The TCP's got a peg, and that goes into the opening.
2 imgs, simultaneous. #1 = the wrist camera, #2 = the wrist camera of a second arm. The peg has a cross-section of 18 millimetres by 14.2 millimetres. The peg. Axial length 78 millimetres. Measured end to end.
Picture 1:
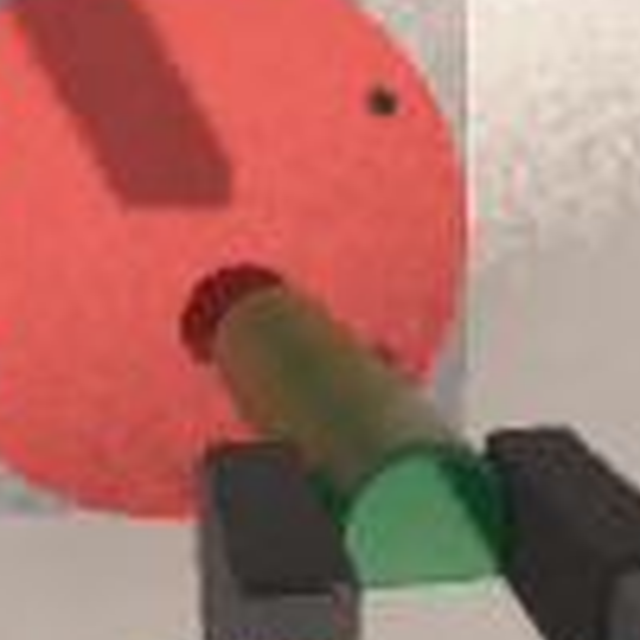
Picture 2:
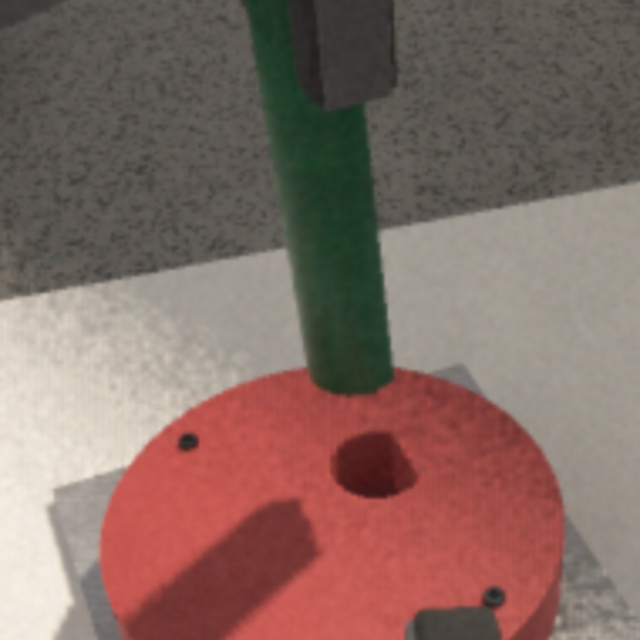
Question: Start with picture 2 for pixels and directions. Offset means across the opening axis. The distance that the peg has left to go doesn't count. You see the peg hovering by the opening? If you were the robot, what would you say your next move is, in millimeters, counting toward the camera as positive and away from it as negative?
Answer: +1.6 mm

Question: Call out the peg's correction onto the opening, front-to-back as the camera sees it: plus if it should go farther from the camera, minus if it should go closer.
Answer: -1.6 mm

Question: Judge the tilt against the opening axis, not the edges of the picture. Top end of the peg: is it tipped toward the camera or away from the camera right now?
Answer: away

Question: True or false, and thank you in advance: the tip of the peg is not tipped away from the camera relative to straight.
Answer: True
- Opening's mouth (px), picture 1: (243, 324)
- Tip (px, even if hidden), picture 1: (276, 347)
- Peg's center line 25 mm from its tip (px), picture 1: (312, 392)
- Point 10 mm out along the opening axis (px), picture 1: (250, 339)
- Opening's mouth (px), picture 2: (377, 463)
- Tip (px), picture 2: (355, 370)
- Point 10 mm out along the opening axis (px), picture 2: (374, 427)
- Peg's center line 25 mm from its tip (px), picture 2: (340, 258)
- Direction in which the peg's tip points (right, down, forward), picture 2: [0.08, 0.71, 0.70]
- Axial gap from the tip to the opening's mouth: 23.7 mm
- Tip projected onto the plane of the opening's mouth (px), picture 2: (364, 458)
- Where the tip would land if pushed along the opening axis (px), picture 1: (258, 310)
